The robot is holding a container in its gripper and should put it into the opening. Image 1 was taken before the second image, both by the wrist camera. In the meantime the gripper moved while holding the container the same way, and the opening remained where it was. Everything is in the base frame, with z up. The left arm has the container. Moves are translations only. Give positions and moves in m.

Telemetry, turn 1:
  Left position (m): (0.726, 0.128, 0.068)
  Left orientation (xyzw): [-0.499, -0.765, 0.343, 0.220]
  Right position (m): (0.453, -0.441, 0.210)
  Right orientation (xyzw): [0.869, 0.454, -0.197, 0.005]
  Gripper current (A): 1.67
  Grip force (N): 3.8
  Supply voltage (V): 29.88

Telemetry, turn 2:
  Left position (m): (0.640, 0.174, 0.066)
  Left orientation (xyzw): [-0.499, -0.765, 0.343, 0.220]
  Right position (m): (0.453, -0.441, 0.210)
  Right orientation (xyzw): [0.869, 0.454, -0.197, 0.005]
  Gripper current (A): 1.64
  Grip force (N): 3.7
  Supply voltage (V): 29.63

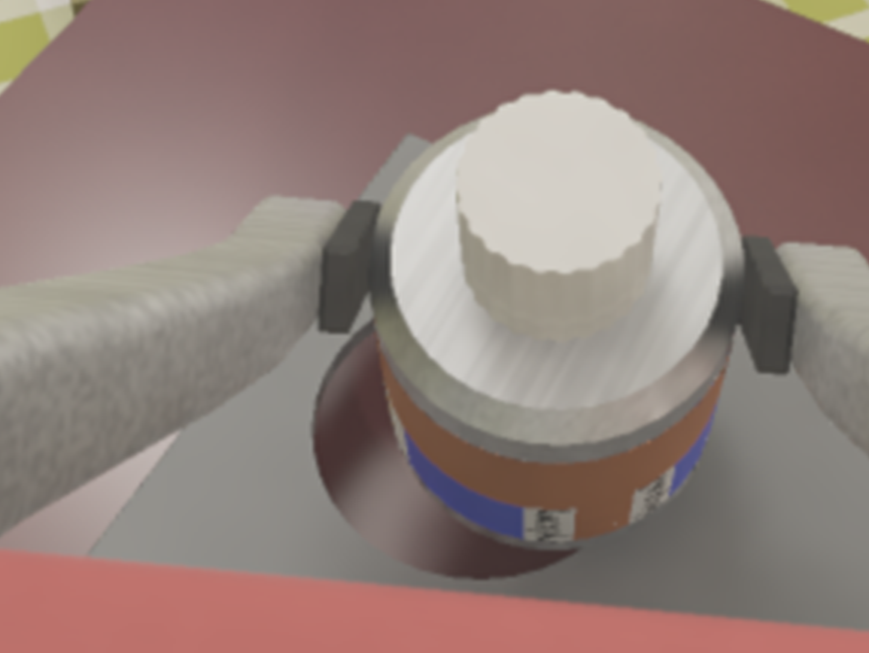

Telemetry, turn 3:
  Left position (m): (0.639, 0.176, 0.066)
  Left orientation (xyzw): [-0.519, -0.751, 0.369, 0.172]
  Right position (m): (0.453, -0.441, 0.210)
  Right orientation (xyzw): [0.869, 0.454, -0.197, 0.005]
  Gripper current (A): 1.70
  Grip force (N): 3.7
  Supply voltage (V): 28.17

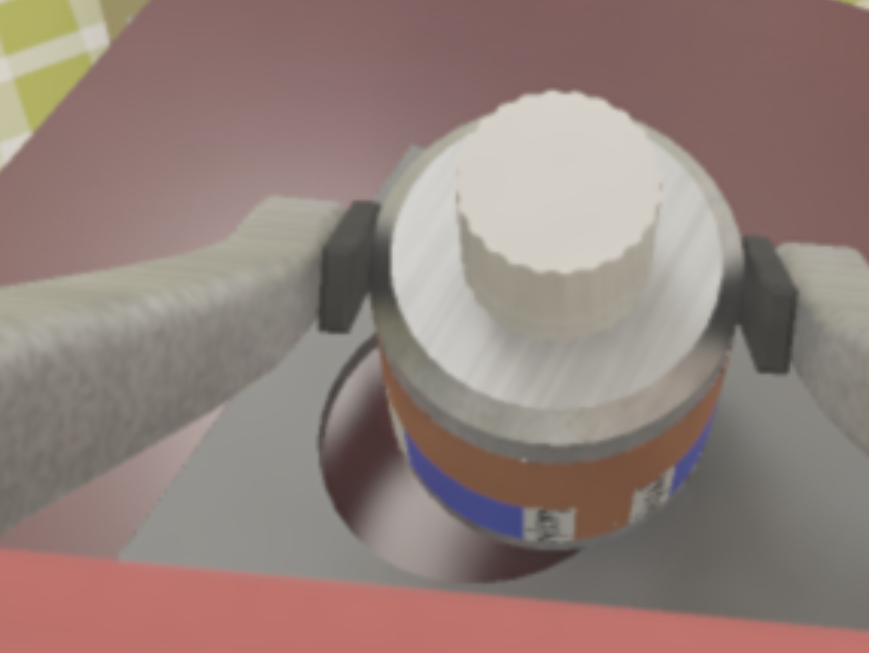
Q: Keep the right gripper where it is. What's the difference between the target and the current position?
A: (0.000, 0.000, 0.000)
